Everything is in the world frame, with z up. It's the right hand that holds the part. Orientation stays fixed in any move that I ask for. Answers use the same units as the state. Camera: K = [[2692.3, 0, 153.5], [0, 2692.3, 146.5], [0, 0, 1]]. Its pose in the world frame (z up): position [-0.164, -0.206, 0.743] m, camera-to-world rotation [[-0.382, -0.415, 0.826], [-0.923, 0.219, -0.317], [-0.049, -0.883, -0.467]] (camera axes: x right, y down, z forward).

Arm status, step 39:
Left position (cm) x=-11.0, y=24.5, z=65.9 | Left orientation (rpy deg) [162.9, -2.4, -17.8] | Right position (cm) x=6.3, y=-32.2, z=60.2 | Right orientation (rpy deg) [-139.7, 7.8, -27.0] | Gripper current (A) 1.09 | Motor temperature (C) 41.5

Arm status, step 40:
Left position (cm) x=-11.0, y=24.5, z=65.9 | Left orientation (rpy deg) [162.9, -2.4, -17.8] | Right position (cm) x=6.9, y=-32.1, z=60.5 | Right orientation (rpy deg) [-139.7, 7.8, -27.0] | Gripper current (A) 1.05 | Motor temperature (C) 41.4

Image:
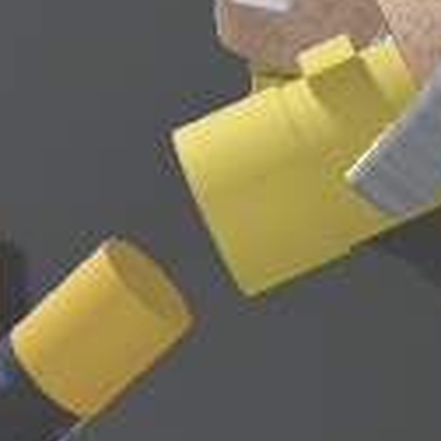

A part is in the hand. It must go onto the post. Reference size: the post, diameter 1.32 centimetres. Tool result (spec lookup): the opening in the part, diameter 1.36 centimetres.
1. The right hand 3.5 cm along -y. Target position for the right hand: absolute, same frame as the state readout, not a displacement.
x=6.9, y=-35.6, z=60.5
